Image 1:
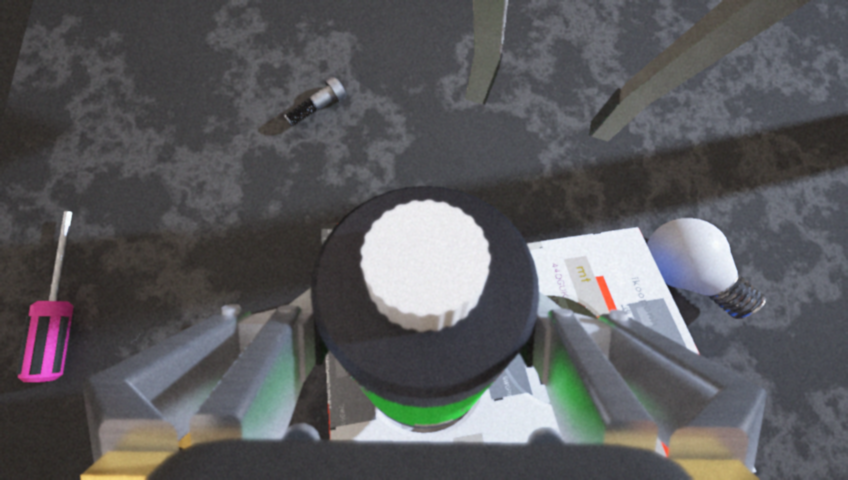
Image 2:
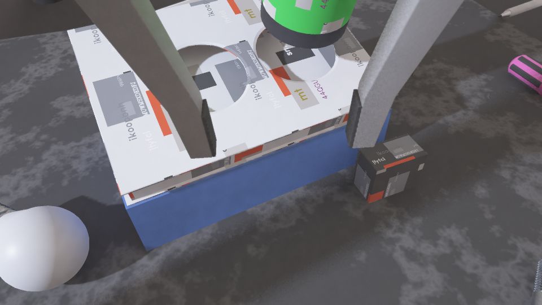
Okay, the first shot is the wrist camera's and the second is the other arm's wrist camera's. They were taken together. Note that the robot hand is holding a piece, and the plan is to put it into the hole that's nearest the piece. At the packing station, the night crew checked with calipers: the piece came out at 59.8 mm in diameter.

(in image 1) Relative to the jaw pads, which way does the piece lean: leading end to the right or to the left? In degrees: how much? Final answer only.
0°
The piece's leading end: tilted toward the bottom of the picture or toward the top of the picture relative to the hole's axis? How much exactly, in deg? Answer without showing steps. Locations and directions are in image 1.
0°
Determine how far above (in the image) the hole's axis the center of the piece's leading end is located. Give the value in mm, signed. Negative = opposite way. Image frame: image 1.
-0.7
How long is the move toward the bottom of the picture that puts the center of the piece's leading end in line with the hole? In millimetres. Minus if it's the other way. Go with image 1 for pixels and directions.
-0.7
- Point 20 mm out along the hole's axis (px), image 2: (301, 28)
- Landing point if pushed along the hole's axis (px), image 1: (423, 370)
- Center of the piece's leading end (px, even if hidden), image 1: (424, 358)
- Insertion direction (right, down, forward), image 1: [0.00, 0.48, 0.88]
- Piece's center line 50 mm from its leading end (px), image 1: (424, 327)
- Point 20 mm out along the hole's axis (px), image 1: (424, 361)
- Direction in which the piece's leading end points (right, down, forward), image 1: [0.00, 0.48, 0.88]
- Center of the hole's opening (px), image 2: (296, 49)
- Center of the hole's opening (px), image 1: (424, 369)
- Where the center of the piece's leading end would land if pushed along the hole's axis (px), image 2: (296, 48)
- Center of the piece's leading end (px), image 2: (303, 18)
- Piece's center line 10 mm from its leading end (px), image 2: (306, 6)
